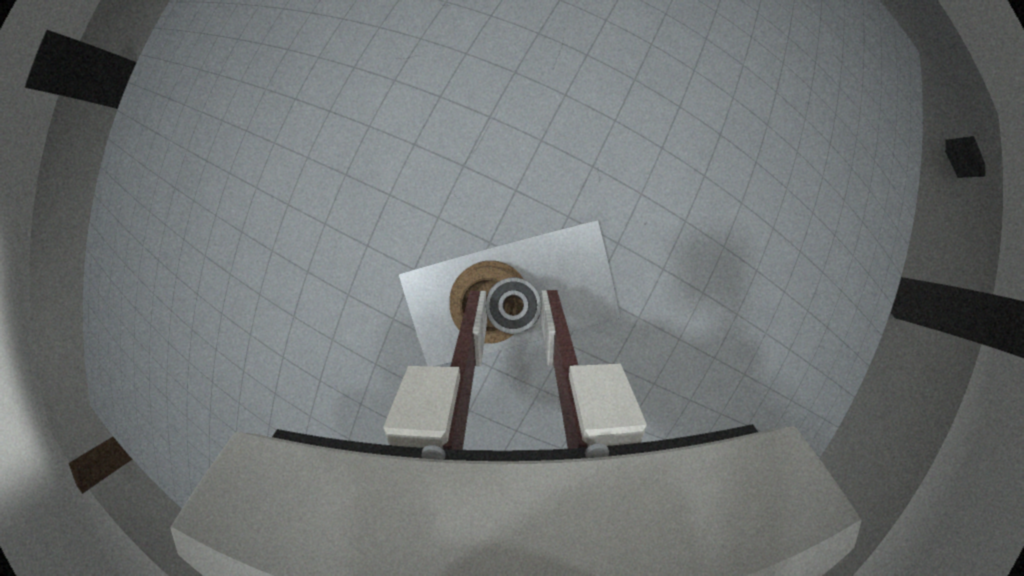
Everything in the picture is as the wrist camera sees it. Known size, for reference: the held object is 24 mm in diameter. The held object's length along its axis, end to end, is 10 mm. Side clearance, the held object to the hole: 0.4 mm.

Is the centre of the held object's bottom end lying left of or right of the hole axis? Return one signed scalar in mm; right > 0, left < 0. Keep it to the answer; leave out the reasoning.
+12
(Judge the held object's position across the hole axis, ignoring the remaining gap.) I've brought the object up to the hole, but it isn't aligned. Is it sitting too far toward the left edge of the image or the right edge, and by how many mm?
The right edge, 12 mm
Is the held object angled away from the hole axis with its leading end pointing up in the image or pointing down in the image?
Down
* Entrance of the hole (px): (487, 306)
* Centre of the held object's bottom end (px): (514, 307)
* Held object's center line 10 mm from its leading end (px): (513, 305)
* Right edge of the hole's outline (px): (514, 306)
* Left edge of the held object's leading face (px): (488, 307)
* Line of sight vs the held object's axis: 7 deg
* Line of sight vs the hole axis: 12 deg
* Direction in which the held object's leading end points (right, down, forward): [0.07, 0.17, 0.98]
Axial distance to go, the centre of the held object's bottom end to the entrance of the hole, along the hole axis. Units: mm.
Unclear when looking along the axis: roughly 2 to 19 mm. A side view would settle it.
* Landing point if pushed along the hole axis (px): (514, 305)
